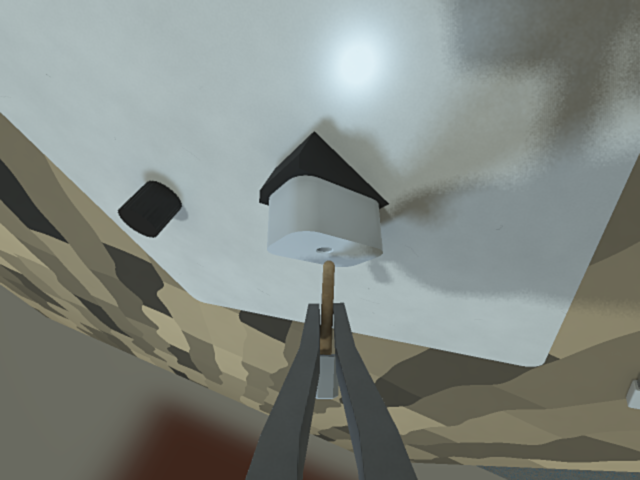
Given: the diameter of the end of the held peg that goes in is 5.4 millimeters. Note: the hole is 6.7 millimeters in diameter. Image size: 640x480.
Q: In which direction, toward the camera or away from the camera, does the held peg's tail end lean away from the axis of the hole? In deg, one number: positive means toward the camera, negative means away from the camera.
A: -6

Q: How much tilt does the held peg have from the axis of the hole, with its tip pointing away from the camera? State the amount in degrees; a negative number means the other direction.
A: -6

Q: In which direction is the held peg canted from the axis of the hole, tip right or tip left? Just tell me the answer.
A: right

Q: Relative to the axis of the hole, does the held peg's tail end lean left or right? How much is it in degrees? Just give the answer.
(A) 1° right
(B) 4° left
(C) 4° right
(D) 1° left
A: B

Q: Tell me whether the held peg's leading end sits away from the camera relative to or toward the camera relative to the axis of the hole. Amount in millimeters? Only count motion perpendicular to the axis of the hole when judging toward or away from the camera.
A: away, 6 mm

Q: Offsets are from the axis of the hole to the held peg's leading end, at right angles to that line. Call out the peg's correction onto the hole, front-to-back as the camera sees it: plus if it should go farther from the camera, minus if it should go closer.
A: -6 mm
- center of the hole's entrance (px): (324, 250)
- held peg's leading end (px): (329, 260)
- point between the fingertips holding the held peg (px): (326, 314)
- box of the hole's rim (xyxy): [317, 247, 332, 253]
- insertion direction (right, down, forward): [-0.03, -0.93, 0.38]
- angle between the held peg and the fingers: 55°
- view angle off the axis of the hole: 70°
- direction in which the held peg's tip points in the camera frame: [0.04, -0.96, 0.27]
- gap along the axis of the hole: 3 mm
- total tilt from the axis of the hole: 7°
